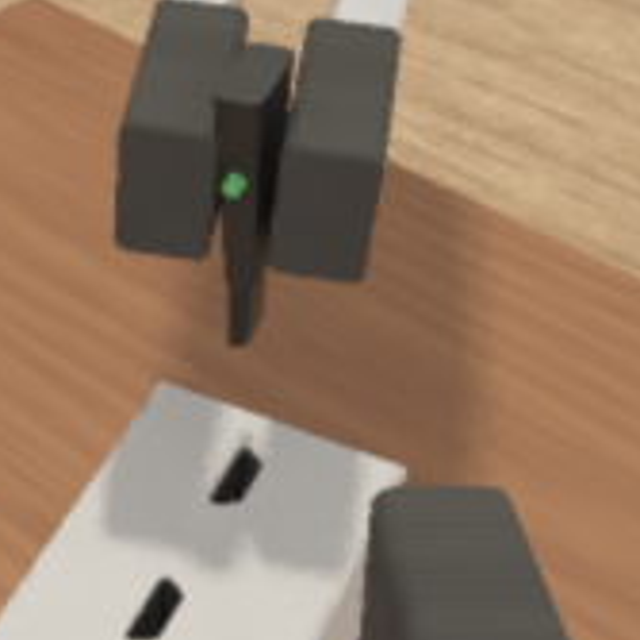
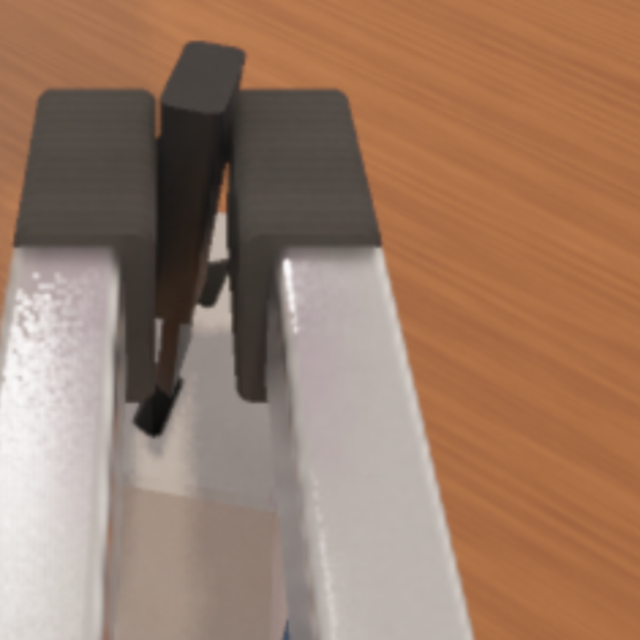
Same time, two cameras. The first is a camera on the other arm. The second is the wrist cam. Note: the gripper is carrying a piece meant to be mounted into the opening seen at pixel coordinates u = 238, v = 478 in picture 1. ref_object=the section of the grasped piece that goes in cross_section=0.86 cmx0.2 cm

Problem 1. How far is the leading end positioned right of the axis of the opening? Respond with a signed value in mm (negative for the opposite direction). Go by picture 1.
-1.3
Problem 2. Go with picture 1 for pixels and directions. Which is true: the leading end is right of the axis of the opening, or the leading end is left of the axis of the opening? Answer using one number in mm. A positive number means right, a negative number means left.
-1.3
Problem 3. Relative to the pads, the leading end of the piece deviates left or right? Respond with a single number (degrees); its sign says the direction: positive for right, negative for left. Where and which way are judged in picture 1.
5
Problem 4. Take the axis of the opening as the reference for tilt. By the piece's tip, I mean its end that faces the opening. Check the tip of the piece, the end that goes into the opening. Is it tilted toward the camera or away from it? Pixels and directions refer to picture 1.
Toward the camera
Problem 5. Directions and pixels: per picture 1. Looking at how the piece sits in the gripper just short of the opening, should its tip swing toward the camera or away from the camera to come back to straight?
Its tip should swing 2° away from the camera.
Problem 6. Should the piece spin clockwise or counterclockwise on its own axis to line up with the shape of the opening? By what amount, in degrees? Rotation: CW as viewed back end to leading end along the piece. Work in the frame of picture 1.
clockwise, 2°
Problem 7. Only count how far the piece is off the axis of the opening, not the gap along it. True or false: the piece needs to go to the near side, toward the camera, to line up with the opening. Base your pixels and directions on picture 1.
True
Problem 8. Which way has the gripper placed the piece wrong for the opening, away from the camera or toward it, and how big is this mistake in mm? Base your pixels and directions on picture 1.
Away from the camera, 10.5 mm.
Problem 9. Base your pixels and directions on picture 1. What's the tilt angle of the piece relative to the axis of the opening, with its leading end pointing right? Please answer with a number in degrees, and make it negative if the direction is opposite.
5
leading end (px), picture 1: [248, 328]
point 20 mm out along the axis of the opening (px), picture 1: [257, 346]
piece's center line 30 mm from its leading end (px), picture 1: [254, 90]
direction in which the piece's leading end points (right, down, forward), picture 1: [0.03, 0.68, 0.74]
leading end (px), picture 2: [171, 366]
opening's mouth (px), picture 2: [157, 404]
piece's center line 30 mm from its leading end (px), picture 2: [202, 95]
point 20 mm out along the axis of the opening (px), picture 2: [154, 249]
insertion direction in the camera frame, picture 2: [0.01, 0.84, 0.55]
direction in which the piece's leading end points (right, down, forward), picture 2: [-0.08, 0.82, 0.57]
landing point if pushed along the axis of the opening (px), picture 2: [173, 471]
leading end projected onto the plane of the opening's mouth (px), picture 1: [236, 416]
